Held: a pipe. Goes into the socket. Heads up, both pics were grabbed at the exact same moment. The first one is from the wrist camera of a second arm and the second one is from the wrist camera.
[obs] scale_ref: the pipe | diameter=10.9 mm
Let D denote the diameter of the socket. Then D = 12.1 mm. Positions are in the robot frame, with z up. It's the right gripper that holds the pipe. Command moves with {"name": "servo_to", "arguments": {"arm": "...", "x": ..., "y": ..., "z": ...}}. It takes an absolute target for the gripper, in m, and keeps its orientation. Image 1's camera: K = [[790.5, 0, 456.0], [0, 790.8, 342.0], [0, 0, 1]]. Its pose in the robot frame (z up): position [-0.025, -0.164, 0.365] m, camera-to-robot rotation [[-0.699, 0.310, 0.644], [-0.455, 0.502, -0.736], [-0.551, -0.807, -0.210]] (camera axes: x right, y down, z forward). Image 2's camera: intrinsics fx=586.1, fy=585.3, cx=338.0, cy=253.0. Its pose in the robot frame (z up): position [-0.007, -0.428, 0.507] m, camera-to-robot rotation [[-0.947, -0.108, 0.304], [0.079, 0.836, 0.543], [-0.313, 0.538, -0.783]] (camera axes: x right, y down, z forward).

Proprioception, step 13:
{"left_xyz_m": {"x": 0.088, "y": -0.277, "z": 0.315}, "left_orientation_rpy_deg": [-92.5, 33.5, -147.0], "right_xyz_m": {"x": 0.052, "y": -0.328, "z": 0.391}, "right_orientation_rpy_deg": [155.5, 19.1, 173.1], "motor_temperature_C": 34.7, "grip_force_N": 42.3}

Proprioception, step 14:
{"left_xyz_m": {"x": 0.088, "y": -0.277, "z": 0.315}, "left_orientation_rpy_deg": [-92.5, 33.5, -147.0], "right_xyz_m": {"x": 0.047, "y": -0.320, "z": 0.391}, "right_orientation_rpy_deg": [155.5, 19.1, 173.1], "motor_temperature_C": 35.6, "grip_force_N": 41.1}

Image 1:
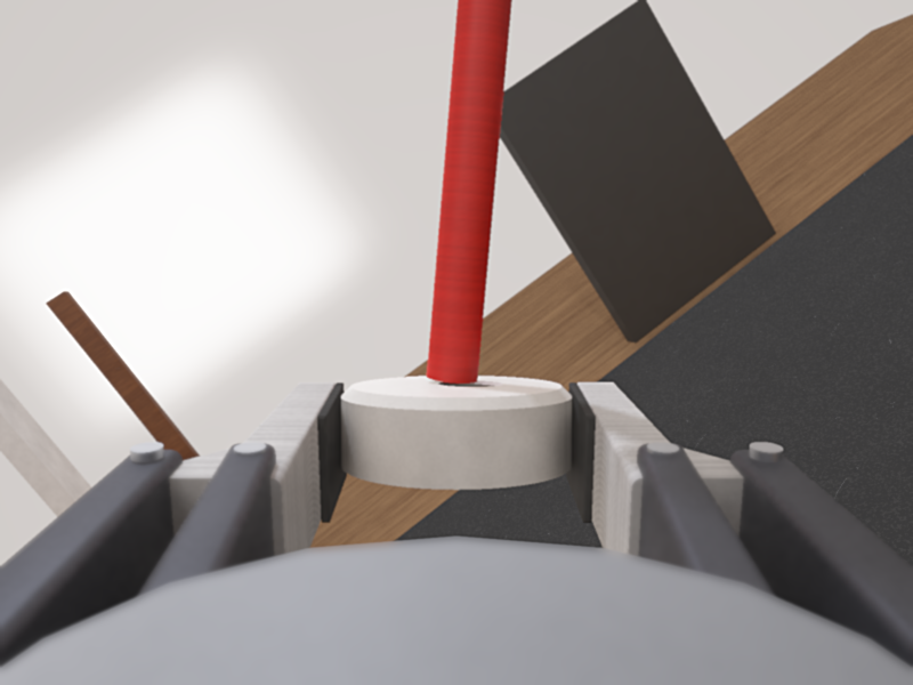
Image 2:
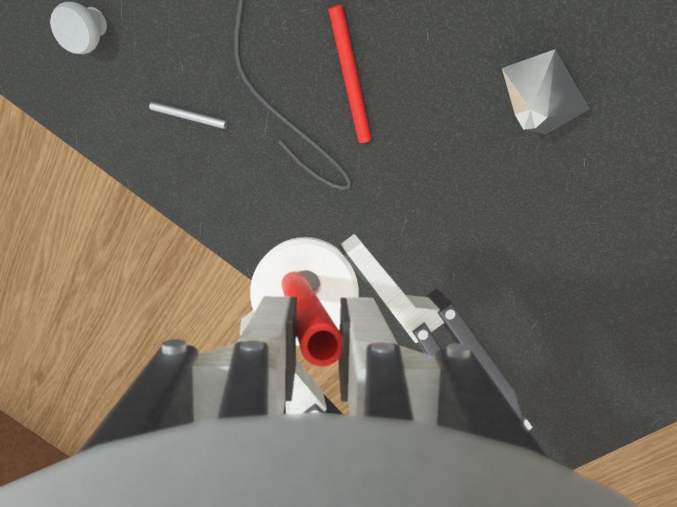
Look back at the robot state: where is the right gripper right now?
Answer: {"x": 0.047, "y": -0.320, "z": 0.391}

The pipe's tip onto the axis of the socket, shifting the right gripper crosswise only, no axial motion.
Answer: {"name": "servo_to", "arguments": {"arm": "right", "x": 0.042, "y": -0.319, "z": 0.389}}

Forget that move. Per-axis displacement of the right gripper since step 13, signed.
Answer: {"x": -0.005, "y": 0.008, "z": 0.000}
